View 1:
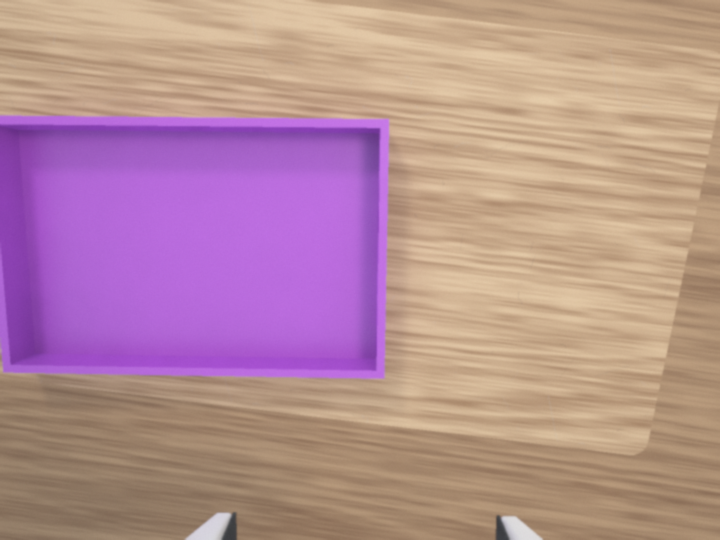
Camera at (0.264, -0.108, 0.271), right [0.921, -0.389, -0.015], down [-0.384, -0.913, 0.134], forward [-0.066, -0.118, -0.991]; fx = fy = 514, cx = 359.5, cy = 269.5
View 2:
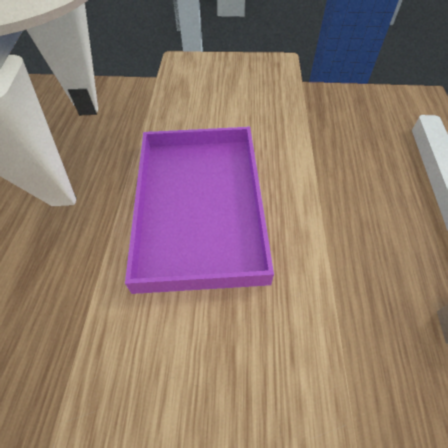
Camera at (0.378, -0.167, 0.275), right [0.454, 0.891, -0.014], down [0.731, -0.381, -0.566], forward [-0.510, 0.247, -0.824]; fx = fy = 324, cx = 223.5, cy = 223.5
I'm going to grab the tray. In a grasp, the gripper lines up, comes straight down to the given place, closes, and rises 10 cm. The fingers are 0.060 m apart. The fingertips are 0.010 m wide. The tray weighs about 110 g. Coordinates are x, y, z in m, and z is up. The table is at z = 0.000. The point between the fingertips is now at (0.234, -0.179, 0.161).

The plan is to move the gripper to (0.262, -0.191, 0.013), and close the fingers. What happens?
It's held firmly, and lifts cleanly.
